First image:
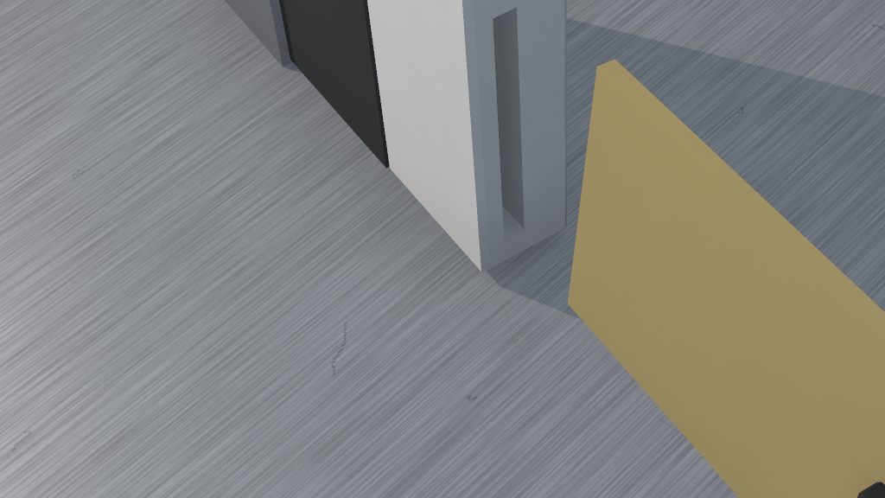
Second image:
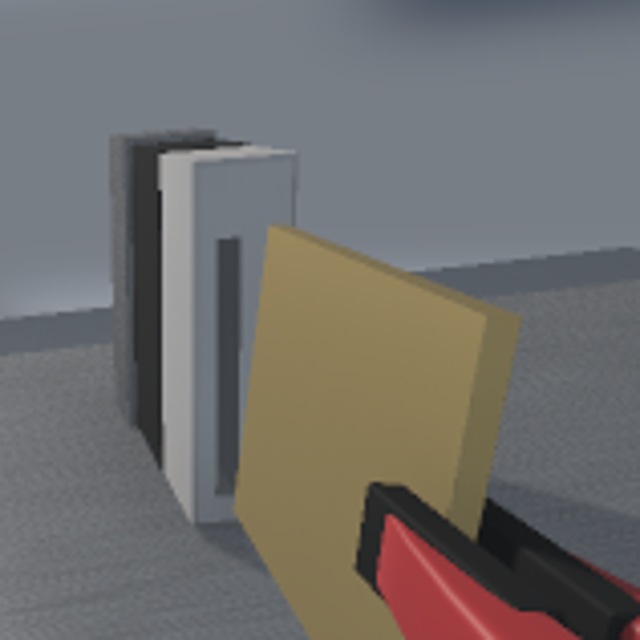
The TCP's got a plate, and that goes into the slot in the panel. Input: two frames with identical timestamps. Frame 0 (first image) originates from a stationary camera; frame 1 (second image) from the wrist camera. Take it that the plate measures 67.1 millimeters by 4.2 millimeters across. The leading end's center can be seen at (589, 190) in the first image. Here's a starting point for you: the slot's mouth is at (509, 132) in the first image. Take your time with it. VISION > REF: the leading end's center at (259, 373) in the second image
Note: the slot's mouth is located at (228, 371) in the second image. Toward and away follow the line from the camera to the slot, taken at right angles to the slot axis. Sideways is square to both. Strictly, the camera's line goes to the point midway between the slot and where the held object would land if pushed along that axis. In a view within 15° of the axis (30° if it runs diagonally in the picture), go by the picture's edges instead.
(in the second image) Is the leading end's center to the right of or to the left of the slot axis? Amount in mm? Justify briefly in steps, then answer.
Leading end at (259, 373), slot at (228, 371)
Gap along the axis ≈ 28.9 mm
Pushed straight in, it lands at (227, 344)
Its miss has a component of 3.0 px to the left
Scale that way ≈ 3.97 px/mm
Offset = 3.0 / 3.97 = 0.8 mm
=> left, 0.8 mm
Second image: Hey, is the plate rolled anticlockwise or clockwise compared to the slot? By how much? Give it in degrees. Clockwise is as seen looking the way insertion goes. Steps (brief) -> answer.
Across its leading end, its midline runs from (241, 510) to (278, 224)
Matched to the slot, that would run from (256, 510) to (262, 225)
So it's rolled about 6° clockwise
=> clockwise, 6 degrees
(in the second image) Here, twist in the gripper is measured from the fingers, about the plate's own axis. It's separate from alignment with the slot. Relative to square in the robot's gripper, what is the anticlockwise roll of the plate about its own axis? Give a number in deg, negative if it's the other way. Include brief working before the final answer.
Across its leading end, its midline runs from (241, 510) to (278, 224)
Square in the fingers, that would run from (242, 510) to (278, 224)
So it's rolled about 0°
=> 0
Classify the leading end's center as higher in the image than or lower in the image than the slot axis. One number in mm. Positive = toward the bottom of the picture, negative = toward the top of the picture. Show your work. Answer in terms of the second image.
Leading end at (259, 373), slot at (228, 371)
Gap along the axis ≈ 28.9 mm
Pushed straight in, it lands at (227, 344)
Its miss has a component of 27.5 px toward the top of the picture
Scale that way ≈ 3.8 px/mm
Offset = 27.5 / 3.8 = 7.2 mm
=> -7.2
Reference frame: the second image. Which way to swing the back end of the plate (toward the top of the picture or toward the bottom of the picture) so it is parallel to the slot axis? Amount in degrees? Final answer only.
0 degrees
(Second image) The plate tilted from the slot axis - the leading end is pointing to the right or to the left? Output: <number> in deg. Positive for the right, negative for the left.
1
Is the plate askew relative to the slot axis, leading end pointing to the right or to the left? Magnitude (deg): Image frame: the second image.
right, 1 degree
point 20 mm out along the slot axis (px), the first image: (563, 187)
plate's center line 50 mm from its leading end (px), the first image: (747, 354)
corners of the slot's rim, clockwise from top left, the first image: (492, 18), (516, 7), (524, 229), (504, 240)
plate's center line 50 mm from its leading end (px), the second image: (332, 445)
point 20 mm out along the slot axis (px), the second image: (249, 393)
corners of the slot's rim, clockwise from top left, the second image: (217, 239), (241, 237), (237, 495), (215, 496)
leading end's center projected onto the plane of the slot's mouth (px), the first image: (508, 109)
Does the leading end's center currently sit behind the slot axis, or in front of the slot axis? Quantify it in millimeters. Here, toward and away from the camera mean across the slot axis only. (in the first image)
in front, 6.5 mm
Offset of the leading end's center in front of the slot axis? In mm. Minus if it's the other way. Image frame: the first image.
6.5
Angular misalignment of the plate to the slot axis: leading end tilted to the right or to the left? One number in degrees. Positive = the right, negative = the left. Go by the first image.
1
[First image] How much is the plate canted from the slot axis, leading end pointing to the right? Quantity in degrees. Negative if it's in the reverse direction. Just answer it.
1
